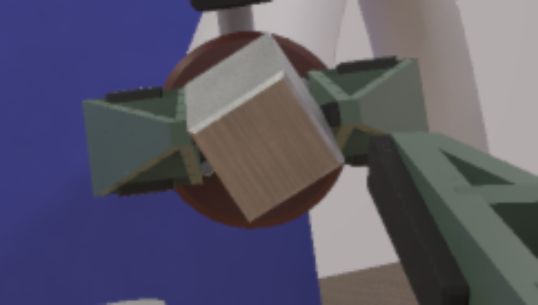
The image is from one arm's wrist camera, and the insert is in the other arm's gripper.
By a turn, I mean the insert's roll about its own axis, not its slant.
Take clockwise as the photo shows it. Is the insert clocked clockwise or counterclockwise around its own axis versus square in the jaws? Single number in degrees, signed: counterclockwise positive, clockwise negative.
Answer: 26
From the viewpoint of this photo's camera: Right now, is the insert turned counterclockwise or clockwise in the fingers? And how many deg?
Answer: Counterclockwise, 26°
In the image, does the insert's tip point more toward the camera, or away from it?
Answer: Toward
